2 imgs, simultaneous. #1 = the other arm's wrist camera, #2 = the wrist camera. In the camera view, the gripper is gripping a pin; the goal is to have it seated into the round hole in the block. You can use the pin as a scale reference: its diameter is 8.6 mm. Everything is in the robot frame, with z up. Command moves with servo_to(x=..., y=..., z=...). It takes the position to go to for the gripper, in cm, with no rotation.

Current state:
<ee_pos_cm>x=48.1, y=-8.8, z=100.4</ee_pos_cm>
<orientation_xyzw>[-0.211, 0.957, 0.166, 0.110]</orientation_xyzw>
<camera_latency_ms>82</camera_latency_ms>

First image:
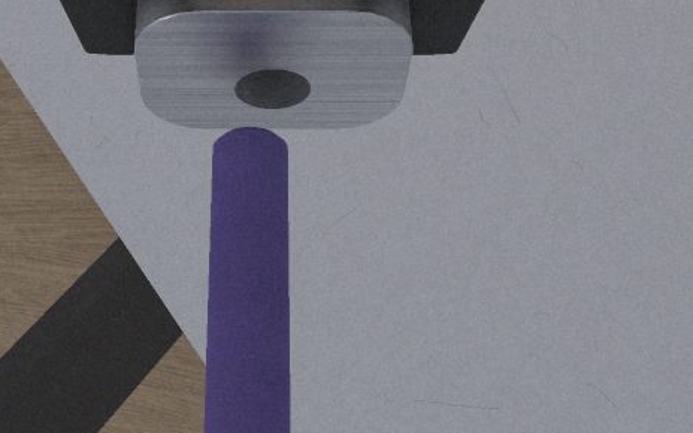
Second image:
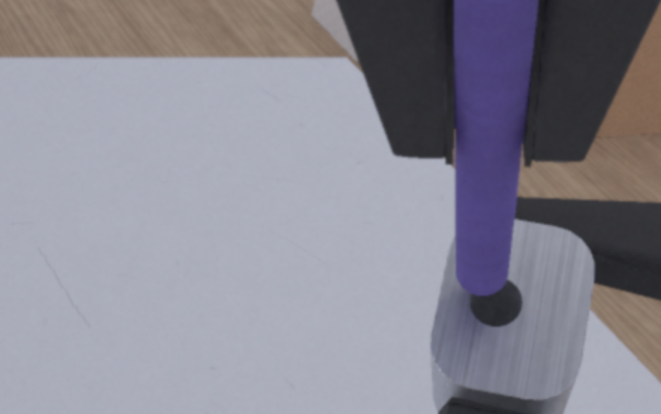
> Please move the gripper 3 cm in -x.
servo_to(x=45.1, y=-8.8, z=100.4)
